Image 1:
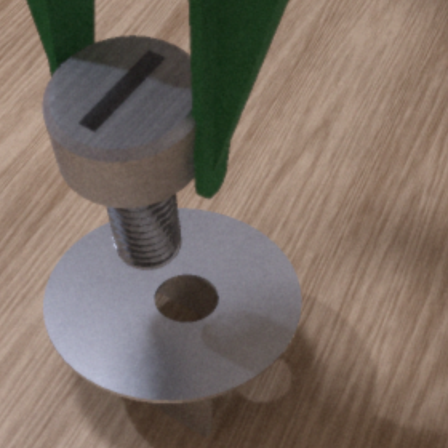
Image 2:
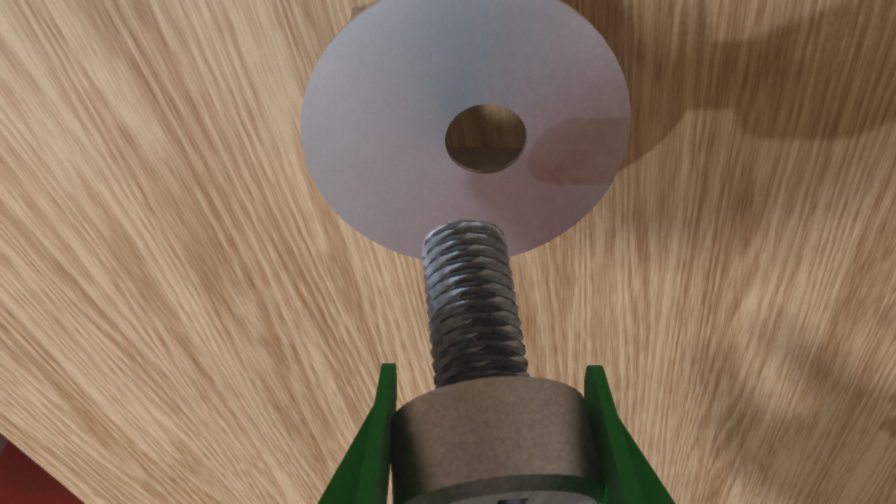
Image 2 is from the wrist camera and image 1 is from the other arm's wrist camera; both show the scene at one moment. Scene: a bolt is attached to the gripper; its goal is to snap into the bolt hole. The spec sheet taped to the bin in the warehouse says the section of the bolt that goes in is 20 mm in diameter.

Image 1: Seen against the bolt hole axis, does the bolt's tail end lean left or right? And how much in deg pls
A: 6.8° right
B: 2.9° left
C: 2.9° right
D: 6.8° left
B
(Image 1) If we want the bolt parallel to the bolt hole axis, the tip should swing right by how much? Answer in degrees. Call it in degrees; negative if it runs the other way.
-2.9
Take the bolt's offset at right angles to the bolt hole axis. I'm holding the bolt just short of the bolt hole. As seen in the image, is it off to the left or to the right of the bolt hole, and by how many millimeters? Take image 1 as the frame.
To the left, 11.0 mm
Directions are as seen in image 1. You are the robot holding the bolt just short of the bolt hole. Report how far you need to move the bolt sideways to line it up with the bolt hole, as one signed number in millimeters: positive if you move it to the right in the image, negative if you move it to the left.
+11.0 mm
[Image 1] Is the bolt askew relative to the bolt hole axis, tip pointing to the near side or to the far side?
Far side
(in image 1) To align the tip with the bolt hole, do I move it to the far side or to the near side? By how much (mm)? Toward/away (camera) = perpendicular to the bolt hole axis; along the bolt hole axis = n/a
Far side, 3.7 mm
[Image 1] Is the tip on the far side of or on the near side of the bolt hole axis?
Near side
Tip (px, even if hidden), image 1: (148, 244)
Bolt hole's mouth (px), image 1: (186, 297)
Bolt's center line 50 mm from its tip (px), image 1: (128, 125)
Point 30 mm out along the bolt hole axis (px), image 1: (185, 229)
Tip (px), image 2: (463, 242)
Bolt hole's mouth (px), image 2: (485, 140)
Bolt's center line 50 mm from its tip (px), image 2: (492, 454)
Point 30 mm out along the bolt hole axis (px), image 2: (494, 214)
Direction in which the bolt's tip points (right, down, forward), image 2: [-0.10, -0.80, 0.59]
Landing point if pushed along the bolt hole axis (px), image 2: (458, 170)
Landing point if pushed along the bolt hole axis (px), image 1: (152, 308)
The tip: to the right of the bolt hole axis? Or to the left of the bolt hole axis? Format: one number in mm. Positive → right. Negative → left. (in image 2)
-7.7
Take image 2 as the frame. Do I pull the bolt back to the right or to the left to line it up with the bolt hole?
right
